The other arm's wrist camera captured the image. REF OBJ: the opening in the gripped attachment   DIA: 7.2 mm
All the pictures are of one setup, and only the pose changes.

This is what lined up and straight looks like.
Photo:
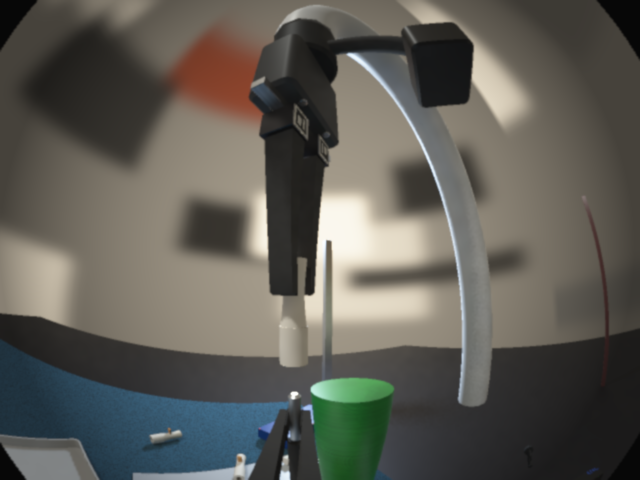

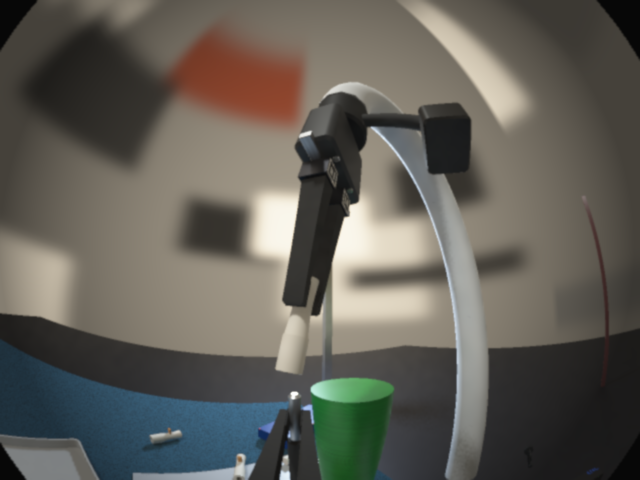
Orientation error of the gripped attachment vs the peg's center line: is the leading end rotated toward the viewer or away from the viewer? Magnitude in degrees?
Toward, 18°

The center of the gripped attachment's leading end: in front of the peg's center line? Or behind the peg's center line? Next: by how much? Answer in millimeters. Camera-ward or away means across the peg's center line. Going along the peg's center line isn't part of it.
Behind, 2 mm

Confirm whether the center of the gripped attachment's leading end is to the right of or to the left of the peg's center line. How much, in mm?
Left, 3 mm

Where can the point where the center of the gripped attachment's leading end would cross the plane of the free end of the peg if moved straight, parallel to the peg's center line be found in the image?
x=289, y=392

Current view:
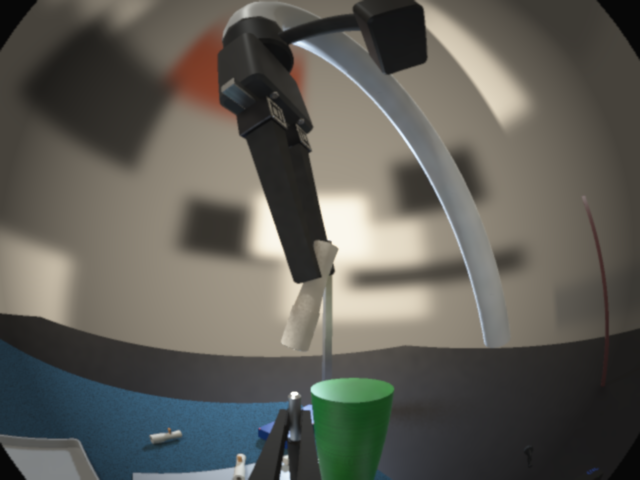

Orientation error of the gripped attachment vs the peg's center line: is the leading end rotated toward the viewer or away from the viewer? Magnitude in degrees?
Toward, 1°

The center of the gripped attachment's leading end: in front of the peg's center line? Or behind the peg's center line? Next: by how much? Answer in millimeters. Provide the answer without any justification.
In front, 2 mm

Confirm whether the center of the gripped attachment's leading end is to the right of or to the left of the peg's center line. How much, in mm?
0 mm

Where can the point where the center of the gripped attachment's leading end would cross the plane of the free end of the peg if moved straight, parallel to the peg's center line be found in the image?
x=295, y=395

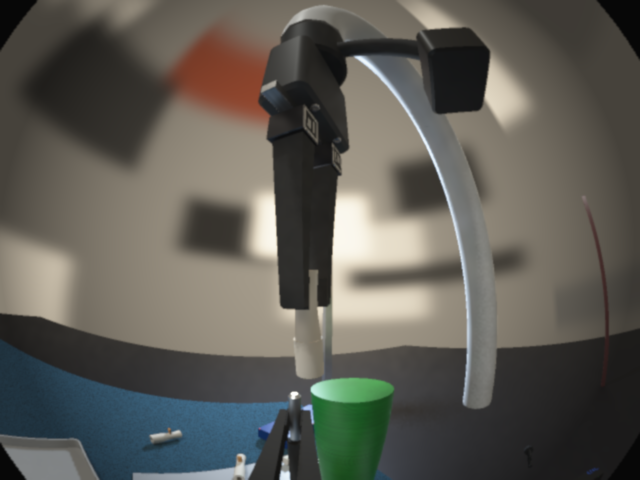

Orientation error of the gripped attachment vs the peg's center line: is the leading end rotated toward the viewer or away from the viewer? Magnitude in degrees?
Away, 6°

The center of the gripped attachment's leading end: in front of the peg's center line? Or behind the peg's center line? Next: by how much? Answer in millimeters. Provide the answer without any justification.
Behind, 1 mm

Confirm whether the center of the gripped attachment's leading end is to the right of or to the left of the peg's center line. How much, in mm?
Right, 8 mm

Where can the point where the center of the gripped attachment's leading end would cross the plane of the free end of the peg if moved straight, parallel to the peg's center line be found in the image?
x=310, y=393

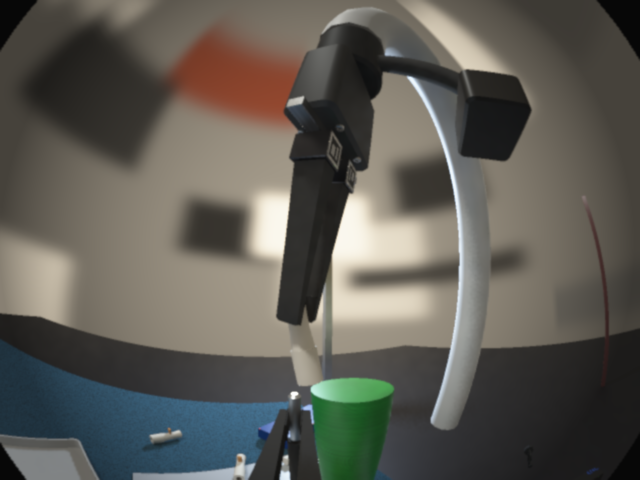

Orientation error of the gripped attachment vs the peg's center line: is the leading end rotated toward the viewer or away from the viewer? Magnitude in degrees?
Toward, 4°

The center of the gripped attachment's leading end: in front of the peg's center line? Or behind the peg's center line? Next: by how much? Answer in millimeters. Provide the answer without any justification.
Behind, 7 mm

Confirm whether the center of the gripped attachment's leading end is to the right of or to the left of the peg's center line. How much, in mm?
Right, 9 mm

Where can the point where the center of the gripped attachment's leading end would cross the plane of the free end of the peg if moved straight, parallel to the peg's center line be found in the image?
x=310, y=388

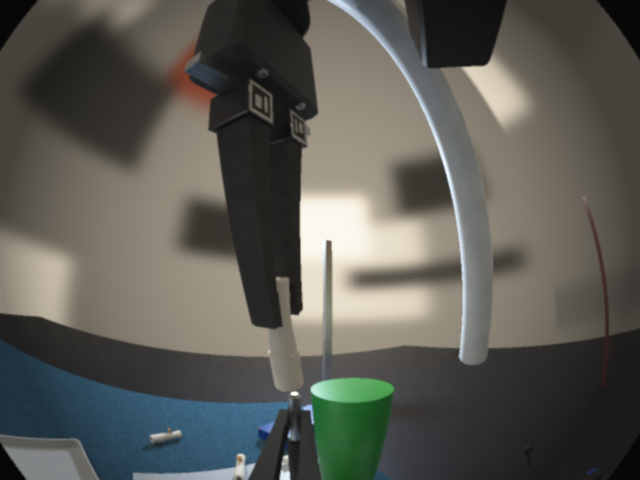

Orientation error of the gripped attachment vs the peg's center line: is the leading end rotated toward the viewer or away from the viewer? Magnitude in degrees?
Away, 13°

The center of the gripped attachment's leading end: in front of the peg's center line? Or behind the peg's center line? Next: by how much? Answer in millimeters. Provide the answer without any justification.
In front, 4 mm

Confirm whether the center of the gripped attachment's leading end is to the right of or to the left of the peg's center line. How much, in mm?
Left, 3 mm

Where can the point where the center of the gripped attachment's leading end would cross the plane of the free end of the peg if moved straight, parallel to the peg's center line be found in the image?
x=289, y=396

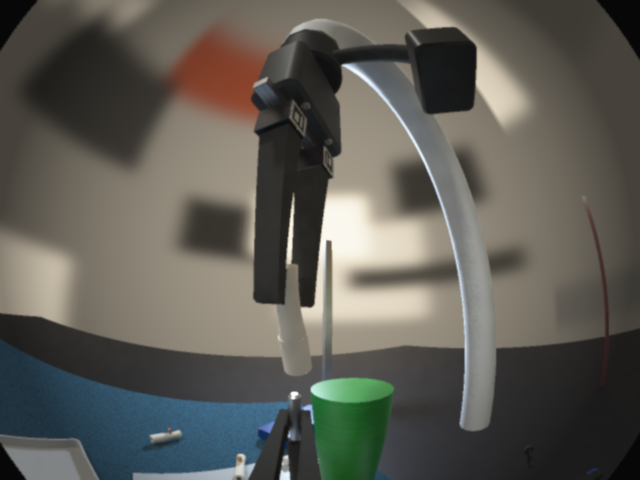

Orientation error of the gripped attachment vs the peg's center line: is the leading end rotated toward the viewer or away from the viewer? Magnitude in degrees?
Away, 16°

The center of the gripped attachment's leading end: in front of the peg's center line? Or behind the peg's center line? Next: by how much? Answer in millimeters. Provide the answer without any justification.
Behind, 1 mm

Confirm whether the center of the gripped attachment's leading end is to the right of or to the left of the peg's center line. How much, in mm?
Right, 2 mm

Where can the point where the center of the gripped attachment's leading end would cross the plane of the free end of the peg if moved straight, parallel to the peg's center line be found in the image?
x=298, y=393

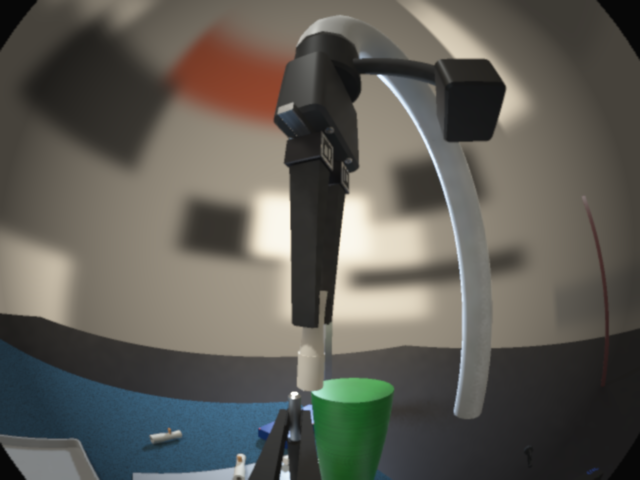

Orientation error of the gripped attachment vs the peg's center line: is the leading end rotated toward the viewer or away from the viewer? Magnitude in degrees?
0°

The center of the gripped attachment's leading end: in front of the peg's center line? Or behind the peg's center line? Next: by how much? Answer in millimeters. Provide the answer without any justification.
Behind, 6 mm

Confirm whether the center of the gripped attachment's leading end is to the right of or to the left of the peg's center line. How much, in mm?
Right, 8 mm

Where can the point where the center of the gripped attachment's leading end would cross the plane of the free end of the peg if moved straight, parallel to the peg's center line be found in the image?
x=310, y=389
